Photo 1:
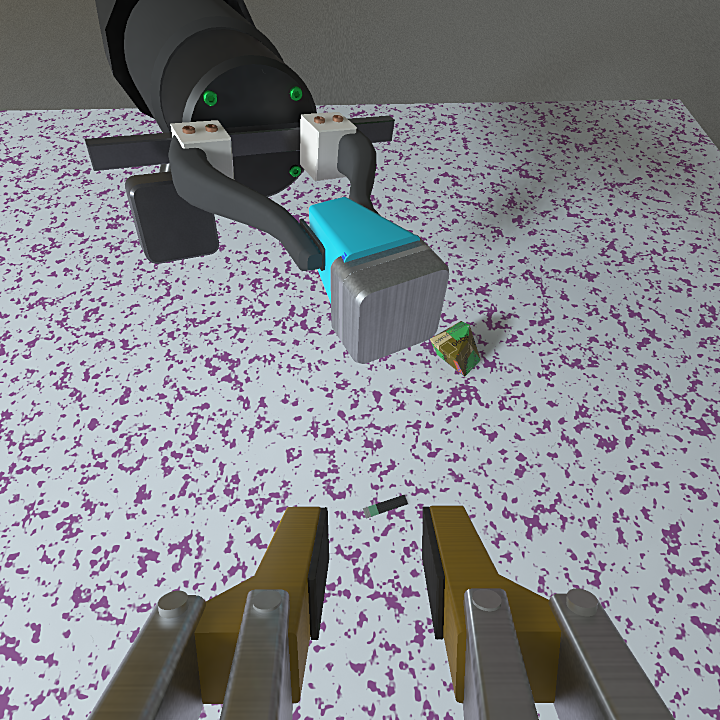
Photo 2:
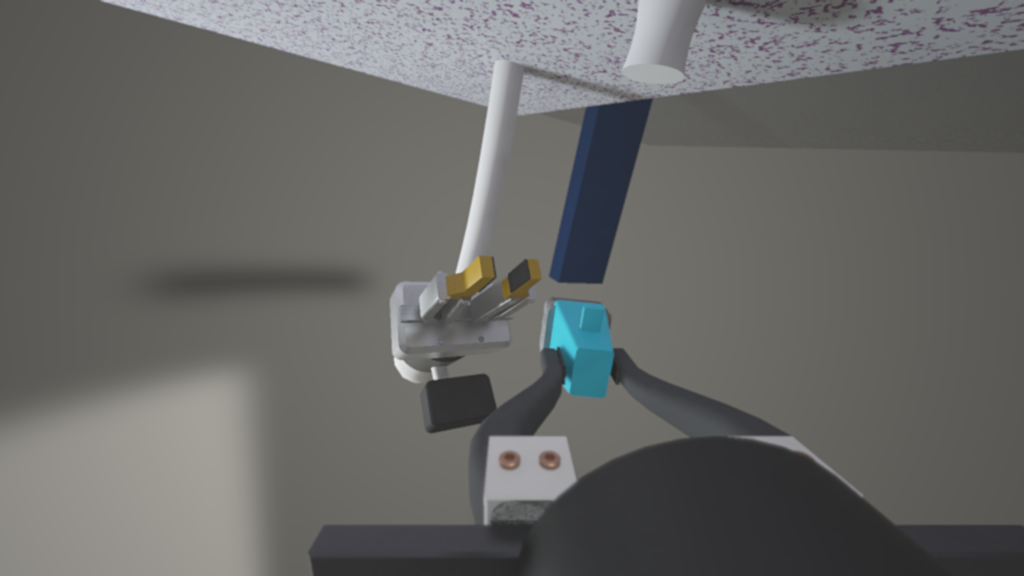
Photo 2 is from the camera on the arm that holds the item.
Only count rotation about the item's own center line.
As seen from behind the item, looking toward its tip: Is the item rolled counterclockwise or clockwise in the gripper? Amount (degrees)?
6° clockwise
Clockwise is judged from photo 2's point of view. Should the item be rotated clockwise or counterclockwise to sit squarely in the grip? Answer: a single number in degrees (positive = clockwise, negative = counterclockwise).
-6
